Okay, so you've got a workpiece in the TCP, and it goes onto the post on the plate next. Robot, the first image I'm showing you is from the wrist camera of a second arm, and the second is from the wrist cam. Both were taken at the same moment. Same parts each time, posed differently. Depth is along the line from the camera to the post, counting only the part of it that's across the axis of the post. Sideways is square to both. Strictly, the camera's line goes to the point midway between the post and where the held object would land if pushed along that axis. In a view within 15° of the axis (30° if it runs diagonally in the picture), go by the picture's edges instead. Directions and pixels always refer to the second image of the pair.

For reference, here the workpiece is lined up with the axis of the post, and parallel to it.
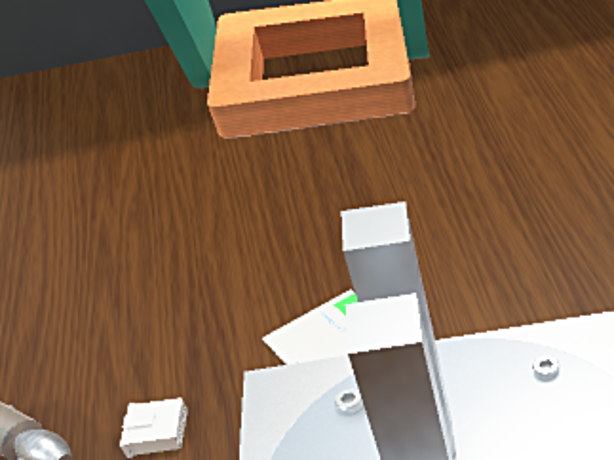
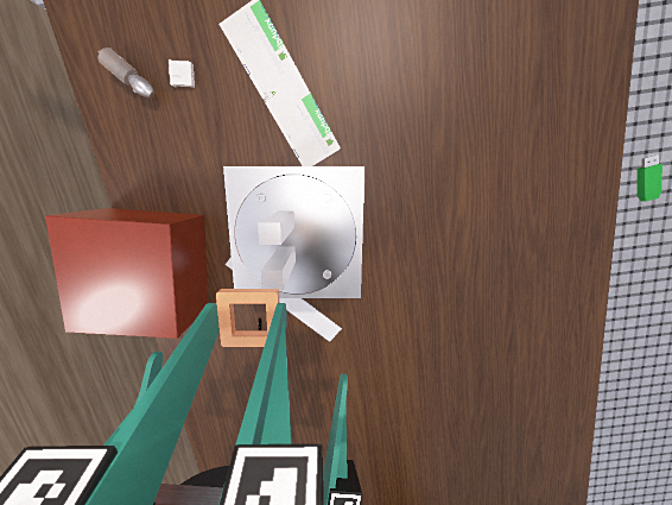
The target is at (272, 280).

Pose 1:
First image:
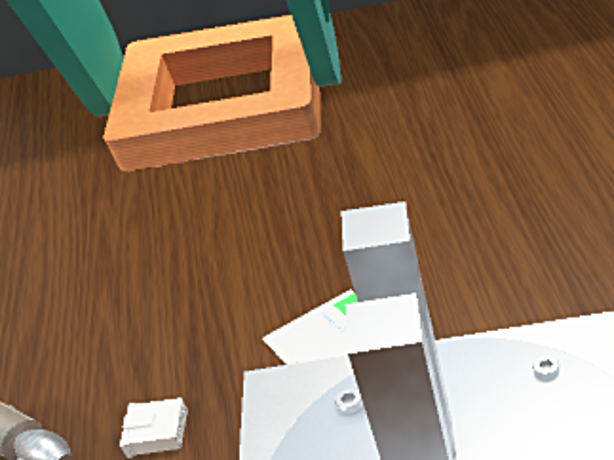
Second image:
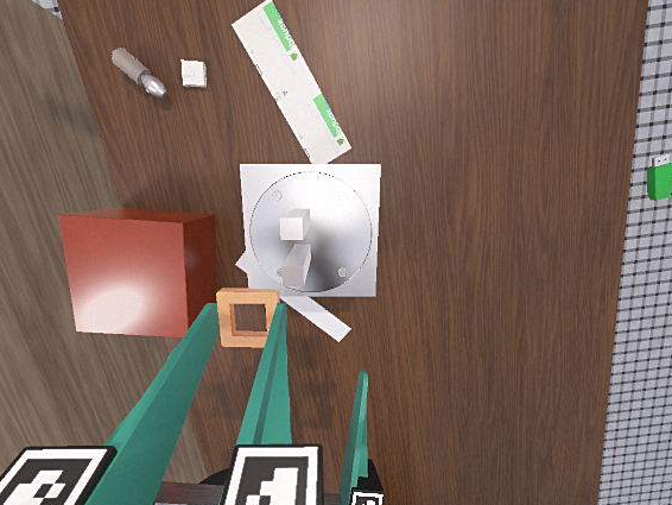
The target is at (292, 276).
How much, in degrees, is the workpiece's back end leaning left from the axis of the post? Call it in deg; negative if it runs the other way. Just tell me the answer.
+2
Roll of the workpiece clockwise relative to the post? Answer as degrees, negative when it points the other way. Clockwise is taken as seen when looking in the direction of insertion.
0
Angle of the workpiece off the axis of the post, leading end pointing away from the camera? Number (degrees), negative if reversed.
-1
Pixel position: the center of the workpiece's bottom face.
(251, 315)
